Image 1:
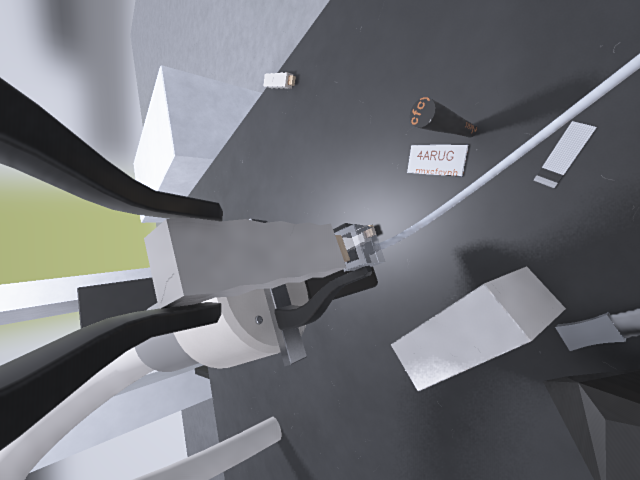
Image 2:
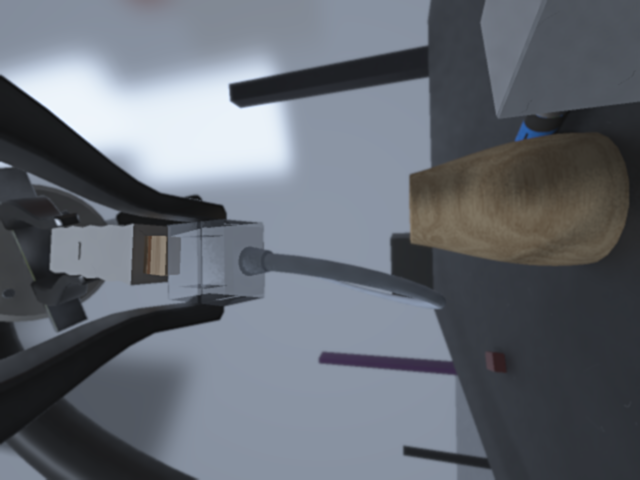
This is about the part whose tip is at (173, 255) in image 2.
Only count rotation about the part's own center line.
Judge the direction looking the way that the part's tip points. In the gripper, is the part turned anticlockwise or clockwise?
Anticlockwise

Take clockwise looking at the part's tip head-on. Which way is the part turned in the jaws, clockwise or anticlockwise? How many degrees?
Clockwise, 19°

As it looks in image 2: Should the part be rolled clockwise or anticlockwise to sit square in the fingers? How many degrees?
Anticlockwise, 19°
